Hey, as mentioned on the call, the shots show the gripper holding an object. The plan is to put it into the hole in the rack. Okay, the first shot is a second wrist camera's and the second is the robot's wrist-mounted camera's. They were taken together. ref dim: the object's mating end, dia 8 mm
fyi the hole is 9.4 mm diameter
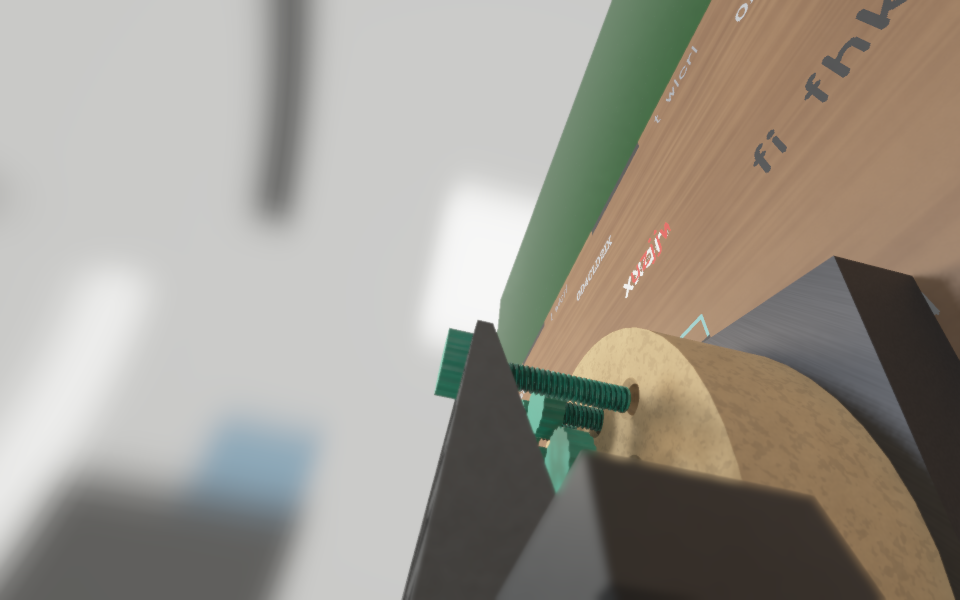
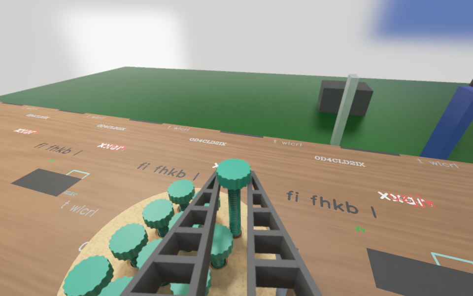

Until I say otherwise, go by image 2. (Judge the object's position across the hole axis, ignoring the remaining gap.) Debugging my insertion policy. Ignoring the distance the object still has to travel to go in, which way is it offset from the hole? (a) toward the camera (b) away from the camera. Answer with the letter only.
a

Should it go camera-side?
No.
